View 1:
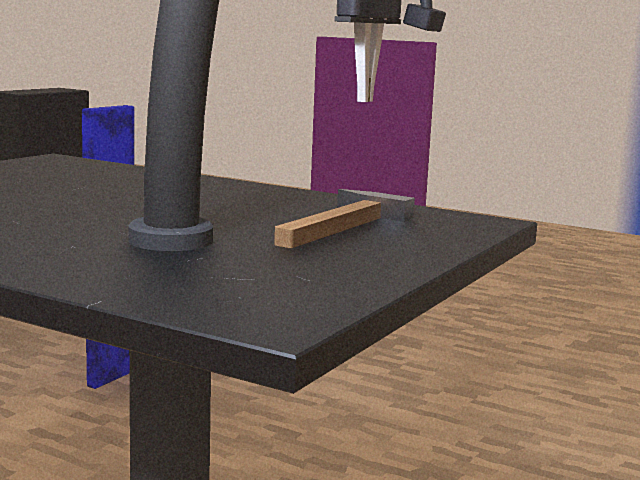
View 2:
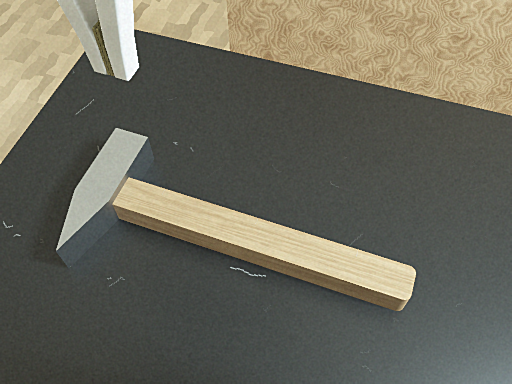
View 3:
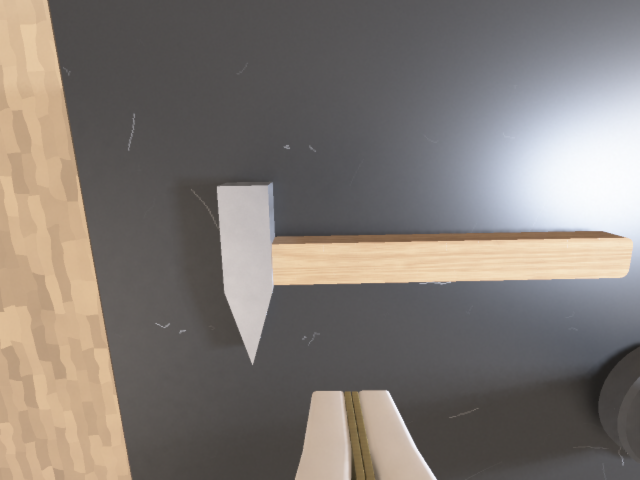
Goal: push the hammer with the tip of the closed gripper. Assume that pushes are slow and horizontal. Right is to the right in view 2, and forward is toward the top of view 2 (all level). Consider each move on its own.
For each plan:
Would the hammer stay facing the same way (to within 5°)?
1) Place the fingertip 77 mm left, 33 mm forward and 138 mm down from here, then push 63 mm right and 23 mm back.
Yes.
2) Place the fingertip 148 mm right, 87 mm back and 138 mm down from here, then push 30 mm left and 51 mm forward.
No.
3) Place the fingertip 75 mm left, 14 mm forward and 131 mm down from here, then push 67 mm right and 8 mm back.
No.
